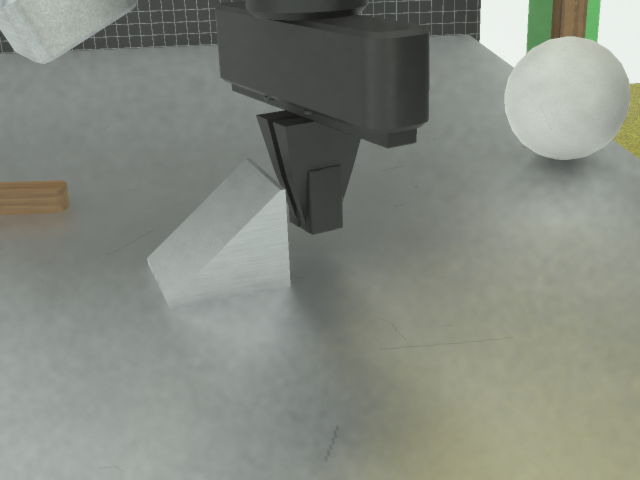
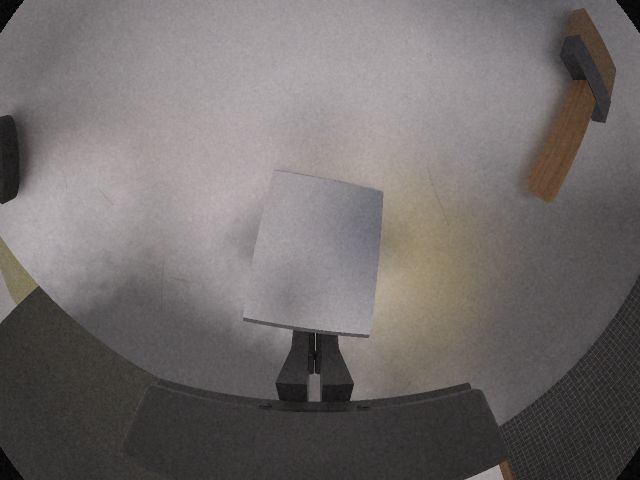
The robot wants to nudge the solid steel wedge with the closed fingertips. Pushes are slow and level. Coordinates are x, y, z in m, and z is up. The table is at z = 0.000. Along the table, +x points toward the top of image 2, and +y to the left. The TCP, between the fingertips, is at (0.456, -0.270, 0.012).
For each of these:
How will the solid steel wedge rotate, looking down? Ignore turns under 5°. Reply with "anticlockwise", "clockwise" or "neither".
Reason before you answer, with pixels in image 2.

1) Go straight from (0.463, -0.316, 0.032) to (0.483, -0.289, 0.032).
Center of mass: (315, 257)
Path: (415, 336) to (363, 309)
The line of the push goes through the center of mass.
That leaves almost no lever to turn it.
Answer: neither
